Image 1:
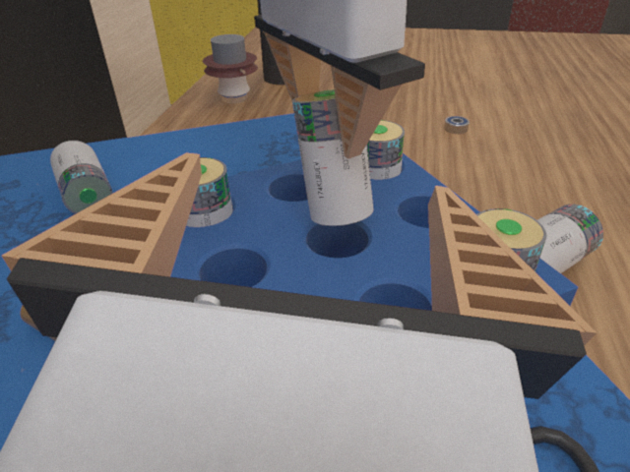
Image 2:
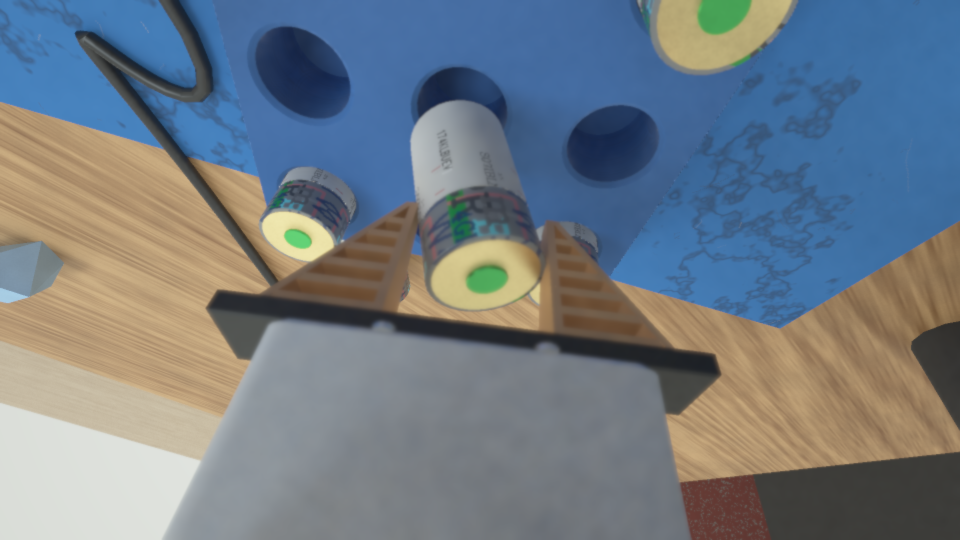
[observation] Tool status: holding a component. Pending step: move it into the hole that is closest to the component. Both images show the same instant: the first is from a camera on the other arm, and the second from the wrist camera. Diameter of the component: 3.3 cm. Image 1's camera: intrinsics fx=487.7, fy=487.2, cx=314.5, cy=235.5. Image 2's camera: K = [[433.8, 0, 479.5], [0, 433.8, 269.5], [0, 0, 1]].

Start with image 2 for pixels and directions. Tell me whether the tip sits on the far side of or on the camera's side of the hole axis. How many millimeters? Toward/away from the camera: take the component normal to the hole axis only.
far side, 3.0 mm
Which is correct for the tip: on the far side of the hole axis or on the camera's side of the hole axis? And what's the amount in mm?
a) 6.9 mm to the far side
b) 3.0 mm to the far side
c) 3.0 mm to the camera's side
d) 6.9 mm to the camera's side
b
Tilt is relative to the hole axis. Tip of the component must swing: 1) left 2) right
2
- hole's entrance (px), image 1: [337, 235]
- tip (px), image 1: [341, 213]
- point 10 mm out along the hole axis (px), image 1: [337, 220]
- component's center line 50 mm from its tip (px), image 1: [329, 117]
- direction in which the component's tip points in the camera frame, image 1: [0.15, 0.90, 0.40]
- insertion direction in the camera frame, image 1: [0.02, 0.80, 0.60]
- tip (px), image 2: [457, 143]
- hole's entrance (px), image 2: [461, 115]
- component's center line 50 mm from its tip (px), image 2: [480, 247]
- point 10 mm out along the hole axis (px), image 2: [457, 130]
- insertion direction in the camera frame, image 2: [0.10, -0.76, 0.64]
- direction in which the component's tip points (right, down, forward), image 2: [-0.16, -0.77, 0.61]
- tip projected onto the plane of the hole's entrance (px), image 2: [462, 122]
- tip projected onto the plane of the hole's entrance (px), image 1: [341, 233]
